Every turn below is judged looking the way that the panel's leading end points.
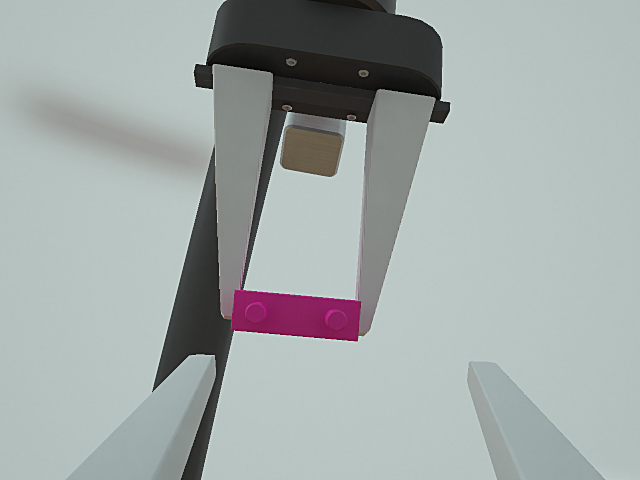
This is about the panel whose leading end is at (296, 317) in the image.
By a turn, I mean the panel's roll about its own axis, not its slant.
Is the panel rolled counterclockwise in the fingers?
no
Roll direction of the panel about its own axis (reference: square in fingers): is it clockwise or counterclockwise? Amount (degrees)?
clockwise, 2°
